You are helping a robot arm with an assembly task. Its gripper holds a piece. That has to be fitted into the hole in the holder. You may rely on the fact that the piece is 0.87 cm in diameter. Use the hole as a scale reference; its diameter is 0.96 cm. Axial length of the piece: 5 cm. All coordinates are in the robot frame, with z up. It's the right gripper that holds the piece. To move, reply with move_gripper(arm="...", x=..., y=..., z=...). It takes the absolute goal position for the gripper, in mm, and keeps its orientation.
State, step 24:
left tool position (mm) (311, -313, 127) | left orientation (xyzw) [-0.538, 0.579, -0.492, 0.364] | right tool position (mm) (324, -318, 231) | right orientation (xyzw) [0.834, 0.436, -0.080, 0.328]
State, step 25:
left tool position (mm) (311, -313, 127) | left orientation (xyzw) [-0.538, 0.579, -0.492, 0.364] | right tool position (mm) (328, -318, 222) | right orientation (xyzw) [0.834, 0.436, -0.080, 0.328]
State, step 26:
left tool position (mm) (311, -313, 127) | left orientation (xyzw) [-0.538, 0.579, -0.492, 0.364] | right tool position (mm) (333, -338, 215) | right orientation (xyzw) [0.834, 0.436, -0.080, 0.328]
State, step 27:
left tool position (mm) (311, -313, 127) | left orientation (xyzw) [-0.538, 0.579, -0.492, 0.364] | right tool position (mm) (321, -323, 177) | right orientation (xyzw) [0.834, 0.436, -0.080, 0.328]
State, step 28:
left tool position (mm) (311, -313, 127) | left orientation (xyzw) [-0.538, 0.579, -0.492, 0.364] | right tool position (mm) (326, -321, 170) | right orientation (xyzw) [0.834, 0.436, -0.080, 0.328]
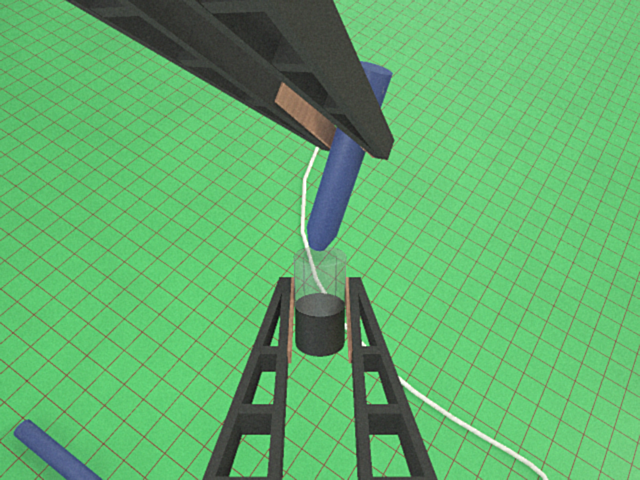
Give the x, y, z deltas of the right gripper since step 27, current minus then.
(5, 2, -7)
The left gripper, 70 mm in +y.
move_gripper(arm="left", x=311, y=-243, z=127)
